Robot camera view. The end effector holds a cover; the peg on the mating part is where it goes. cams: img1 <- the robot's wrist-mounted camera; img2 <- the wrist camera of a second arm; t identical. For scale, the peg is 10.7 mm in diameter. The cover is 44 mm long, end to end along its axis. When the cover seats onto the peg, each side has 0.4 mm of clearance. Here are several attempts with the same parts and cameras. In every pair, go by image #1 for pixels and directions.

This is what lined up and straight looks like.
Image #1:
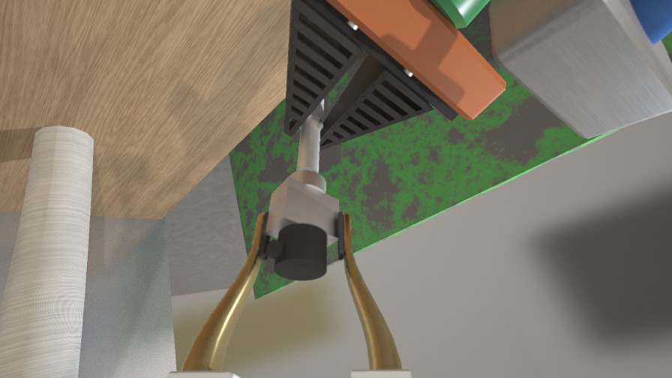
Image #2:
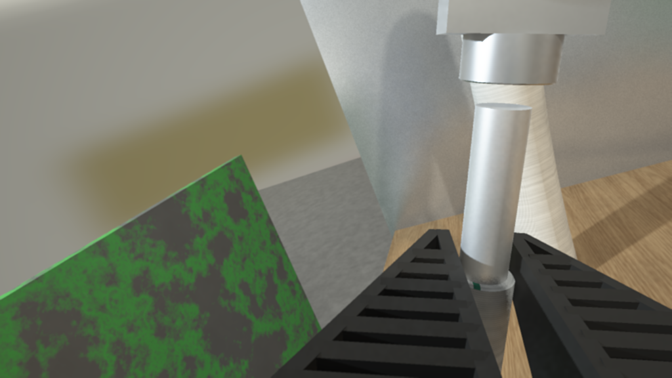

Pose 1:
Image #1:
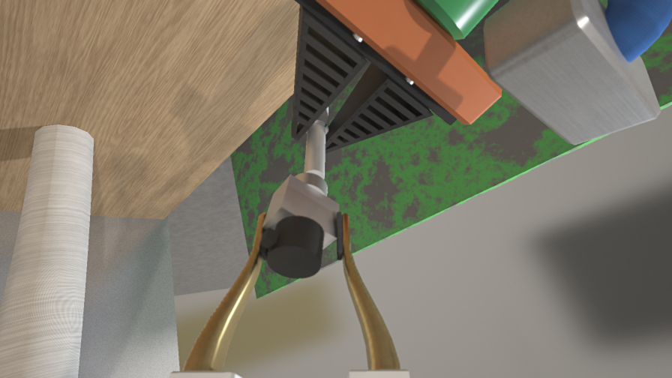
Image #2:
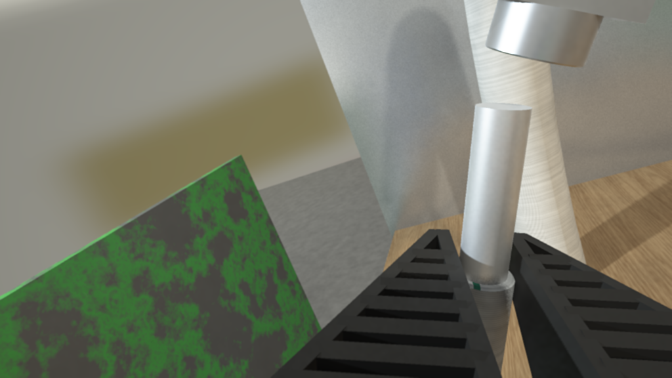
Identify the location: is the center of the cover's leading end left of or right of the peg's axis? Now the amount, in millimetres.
2.3 mm left

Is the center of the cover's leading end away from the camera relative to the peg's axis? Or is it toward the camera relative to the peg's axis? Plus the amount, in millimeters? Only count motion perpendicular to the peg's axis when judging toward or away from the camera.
3.5 mm toward
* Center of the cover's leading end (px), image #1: x=308, y=187
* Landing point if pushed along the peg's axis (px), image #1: x=309, y=172
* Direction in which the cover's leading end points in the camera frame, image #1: [0.06, -0.64, 0.76]
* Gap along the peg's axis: 9.7 mm

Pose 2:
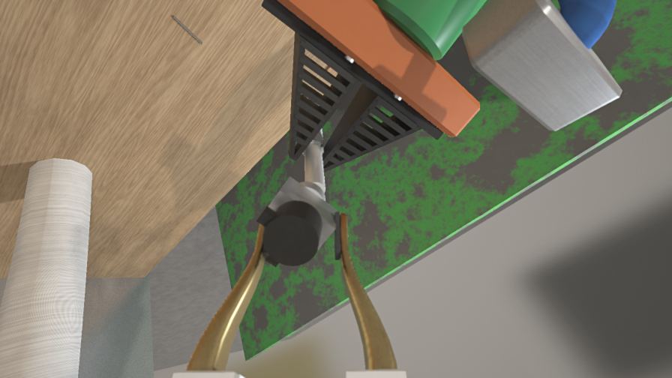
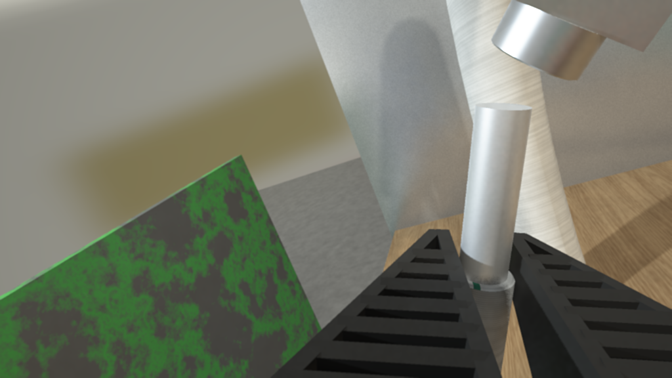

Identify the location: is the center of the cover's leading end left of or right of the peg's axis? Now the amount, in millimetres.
4.3 mm left

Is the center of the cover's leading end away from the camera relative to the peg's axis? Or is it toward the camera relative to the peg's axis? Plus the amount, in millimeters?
2.3 mm toward
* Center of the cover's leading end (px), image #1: x=307, y=198
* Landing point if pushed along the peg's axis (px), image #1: x=306, y=187
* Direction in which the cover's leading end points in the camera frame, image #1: [0.04, -0.31, 0.95]
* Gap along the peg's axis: 9.0 mm
